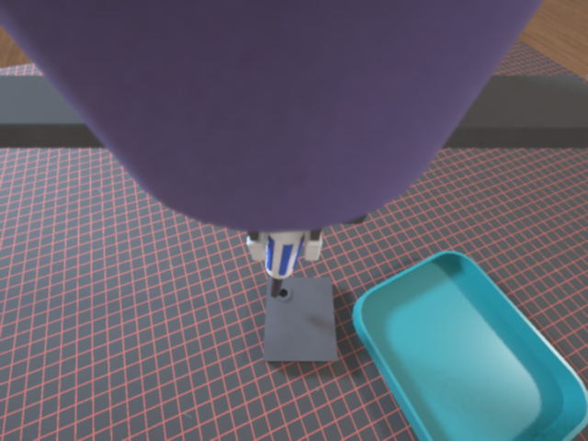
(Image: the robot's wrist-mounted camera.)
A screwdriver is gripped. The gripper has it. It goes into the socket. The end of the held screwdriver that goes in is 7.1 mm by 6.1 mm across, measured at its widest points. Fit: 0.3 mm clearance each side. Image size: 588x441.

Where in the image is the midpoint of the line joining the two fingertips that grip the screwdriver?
(285, 236)
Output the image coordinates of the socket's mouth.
(283, 292)
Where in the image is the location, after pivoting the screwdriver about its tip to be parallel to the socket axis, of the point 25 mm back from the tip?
(273, 283)
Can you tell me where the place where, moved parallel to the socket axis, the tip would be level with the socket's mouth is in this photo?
(275, 299)
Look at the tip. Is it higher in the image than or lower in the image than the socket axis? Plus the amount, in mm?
lower, 5.0 mm
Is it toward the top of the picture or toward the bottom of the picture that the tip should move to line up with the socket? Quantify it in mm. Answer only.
up, 5.0 mm
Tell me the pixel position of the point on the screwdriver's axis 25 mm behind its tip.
(276, 282)
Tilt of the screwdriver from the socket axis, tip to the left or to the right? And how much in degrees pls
left, 5 degrees
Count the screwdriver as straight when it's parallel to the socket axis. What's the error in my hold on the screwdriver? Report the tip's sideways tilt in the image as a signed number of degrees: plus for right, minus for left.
-5°
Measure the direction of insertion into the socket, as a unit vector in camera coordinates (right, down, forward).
[-0.02, 0.49, 0.87]
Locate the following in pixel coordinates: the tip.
(274, 293)
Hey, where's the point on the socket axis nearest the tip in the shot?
(283, 287)
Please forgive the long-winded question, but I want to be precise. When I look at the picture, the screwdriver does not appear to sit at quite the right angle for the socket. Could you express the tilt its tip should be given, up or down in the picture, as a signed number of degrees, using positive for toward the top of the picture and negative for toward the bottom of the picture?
+2°
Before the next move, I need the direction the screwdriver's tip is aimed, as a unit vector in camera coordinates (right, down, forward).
[-0.11, 0.51, 0.85]
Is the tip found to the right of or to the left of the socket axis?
left
